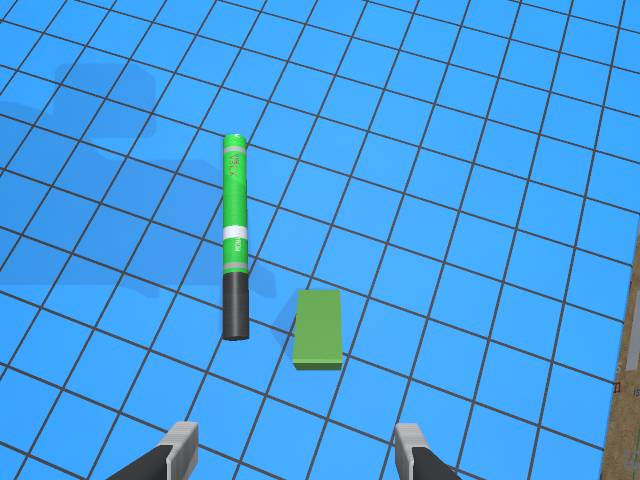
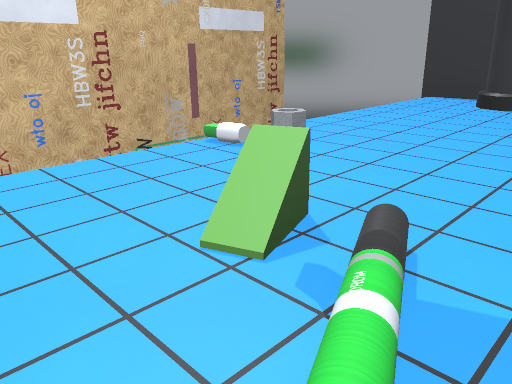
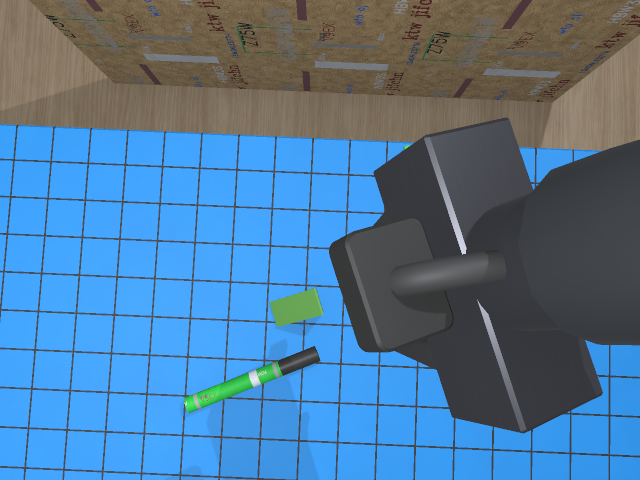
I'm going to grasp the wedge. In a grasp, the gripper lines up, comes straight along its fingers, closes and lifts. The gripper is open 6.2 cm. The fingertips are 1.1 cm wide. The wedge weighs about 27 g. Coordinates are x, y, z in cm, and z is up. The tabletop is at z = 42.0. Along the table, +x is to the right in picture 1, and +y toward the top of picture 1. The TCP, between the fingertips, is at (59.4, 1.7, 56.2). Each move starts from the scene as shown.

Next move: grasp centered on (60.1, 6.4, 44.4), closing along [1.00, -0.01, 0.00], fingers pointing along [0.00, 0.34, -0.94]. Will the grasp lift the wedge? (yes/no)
yes

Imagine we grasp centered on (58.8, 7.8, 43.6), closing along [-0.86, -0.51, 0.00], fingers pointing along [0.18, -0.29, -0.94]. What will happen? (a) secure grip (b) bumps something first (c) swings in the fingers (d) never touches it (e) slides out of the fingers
e

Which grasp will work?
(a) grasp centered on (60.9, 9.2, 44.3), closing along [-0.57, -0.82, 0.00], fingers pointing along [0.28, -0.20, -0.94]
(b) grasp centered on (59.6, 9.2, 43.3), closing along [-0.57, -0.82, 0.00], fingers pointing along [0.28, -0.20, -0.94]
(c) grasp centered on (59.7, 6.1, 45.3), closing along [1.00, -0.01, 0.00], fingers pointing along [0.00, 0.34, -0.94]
(c)
